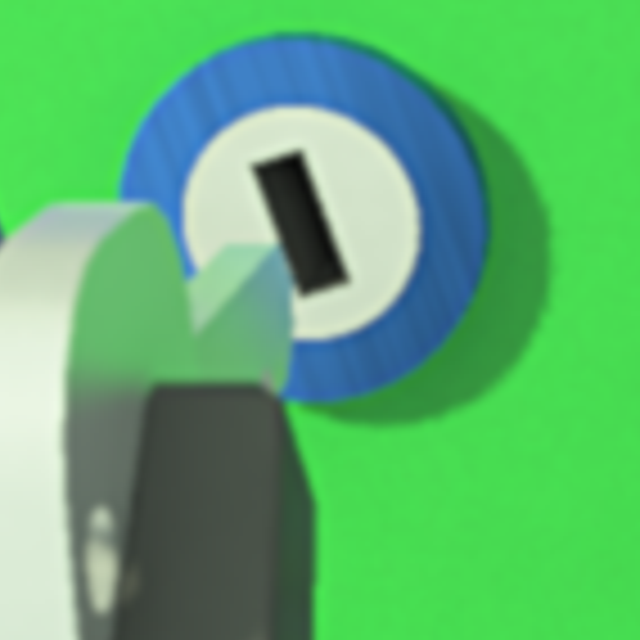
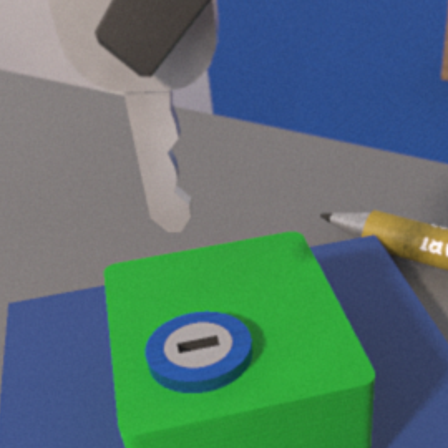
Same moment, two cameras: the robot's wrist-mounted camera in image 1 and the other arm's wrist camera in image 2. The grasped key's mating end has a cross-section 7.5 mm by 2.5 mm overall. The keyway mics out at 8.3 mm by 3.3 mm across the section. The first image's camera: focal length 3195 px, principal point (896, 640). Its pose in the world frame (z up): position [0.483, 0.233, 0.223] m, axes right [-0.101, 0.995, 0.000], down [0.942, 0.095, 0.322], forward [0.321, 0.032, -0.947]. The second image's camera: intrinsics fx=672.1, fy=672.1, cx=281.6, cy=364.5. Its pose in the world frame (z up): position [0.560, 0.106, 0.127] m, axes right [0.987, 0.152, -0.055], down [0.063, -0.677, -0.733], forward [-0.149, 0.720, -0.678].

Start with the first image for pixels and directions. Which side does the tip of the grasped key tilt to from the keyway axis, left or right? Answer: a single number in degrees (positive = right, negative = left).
0

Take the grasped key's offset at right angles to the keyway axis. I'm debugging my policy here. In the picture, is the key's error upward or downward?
Upward

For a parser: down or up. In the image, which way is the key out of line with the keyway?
up

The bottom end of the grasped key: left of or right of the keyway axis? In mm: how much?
Right, 2.8 mm

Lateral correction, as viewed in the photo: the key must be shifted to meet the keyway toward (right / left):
Left

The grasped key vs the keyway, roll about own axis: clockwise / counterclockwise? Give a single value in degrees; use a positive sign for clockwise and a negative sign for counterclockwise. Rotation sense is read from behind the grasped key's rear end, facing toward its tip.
17

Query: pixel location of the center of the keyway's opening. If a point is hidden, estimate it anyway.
(301, 224)

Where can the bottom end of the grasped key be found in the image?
(268, 304)

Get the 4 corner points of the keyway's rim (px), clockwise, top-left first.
(248, 164), (302, 147), (353, 283), (299, 299)

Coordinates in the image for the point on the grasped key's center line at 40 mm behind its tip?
(75, 535)

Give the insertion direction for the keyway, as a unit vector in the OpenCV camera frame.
[0.00, -0.32, 0.95]

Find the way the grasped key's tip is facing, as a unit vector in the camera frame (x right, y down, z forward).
[0.00, -0.32, 0.95]

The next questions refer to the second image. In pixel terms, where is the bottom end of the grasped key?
(175, 228)

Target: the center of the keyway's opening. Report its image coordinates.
(198, 344)

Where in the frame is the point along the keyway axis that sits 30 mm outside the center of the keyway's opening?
(173, 211)

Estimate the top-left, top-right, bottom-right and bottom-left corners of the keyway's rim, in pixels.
(176, 343), (217, 335), (220, 345), (178, 353)

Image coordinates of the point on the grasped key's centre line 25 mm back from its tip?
(149, 85)

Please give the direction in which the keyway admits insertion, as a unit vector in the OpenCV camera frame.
[0.06, 0.73, 0.68]

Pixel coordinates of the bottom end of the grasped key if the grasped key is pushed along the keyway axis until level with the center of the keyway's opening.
(195, 335)

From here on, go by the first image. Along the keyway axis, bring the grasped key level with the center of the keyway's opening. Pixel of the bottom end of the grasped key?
(348, 208)
